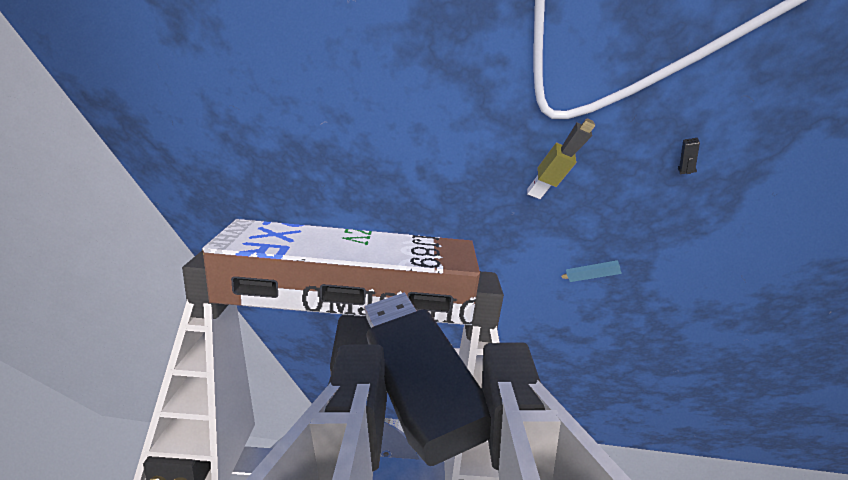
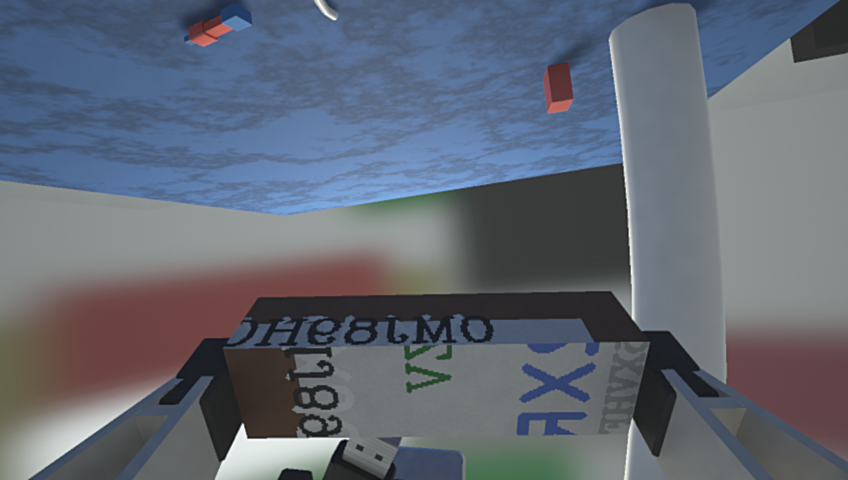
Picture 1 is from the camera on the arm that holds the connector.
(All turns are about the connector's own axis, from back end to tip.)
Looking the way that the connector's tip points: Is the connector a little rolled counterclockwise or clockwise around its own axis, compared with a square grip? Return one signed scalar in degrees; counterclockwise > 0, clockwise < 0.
7
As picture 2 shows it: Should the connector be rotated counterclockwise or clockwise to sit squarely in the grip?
counterclockwise
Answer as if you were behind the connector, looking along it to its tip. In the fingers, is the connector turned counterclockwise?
yes
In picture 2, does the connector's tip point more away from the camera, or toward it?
toward
